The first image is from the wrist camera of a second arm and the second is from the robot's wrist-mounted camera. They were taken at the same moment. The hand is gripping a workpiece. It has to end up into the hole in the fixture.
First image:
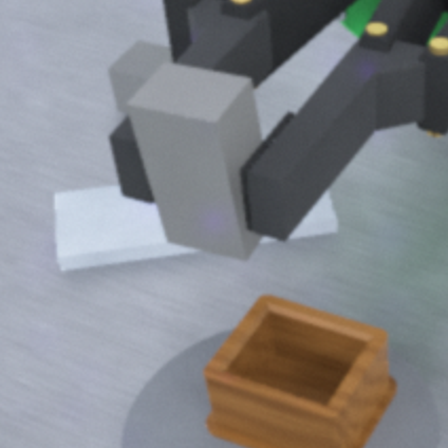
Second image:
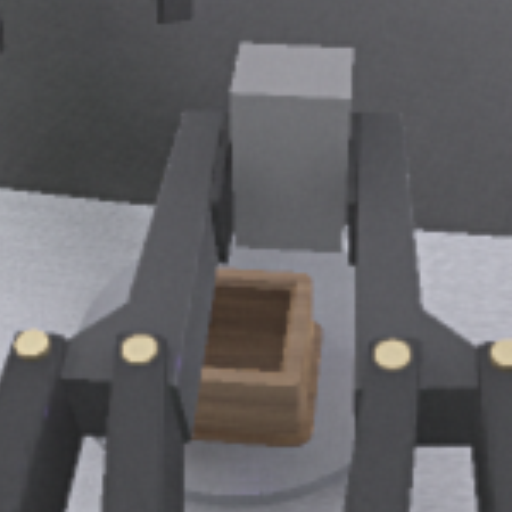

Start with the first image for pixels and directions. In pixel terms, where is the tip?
[222, 230]

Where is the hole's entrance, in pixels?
[296, 352]

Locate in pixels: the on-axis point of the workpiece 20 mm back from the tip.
[203, 150]

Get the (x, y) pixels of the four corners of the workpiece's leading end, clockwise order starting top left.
[199, 200], [277, 217], [246, 261], [167, 242]

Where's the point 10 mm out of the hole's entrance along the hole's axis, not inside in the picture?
[293, 321]

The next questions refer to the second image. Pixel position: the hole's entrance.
[222, 321]

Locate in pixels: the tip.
[291, 222]

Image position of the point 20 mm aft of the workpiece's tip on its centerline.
[292, 134]

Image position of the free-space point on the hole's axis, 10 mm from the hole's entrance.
[217, 289]

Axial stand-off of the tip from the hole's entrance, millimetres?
30 mm

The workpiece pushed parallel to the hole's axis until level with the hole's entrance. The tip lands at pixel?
[296, 329]

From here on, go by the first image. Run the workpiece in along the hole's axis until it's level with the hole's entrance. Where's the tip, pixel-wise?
[240, 332]

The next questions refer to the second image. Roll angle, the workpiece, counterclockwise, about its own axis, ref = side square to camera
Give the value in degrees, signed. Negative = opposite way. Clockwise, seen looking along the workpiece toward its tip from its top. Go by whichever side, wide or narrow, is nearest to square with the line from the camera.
-3

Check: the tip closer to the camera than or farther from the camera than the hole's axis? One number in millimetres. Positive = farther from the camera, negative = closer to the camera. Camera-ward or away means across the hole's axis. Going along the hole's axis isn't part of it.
-4

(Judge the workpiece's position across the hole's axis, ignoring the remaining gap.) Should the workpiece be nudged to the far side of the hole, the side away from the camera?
Yes

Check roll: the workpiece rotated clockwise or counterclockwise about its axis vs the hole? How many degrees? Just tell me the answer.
2° counterclockwise

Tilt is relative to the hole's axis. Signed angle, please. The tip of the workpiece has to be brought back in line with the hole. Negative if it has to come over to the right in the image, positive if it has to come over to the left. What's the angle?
-2°
